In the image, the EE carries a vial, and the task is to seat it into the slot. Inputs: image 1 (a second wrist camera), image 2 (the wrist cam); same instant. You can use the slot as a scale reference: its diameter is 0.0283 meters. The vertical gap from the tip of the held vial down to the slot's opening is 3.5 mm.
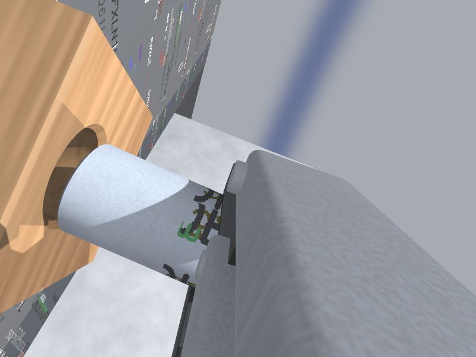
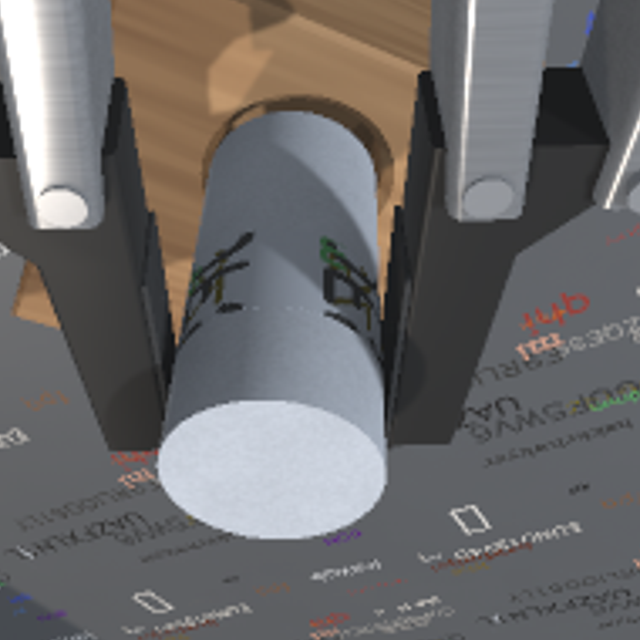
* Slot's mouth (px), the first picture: (79, 176)
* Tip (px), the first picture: (86, 186)
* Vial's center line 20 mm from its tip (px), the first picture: (151, 214)
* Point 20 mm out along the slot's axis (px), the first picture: (145, 200)
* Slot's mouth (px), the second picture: (297, 178)
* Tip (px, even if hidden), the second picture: (292, 181)
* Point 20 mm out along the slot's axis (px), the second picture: (297, 261)
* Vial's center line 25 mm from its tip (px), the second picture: (284, 283)
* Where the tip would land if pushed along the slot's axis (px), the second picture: (292, 168)
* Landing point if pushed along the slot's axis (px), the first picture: (74, 181)

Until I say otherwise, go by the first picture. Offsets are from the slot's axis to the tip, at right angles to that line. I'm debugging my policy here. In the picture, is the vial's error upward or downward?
Downward

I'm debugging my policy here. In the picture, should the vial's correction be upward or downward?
Upward

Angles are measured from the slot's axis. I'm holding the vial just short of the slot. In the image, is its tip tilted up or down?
Up

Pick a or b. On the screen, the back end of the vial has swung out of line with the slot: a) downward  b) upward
a

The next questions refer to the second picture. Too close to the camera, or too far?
Too close.

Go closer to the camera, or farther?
Farther.

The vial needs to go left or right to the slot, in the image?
Right
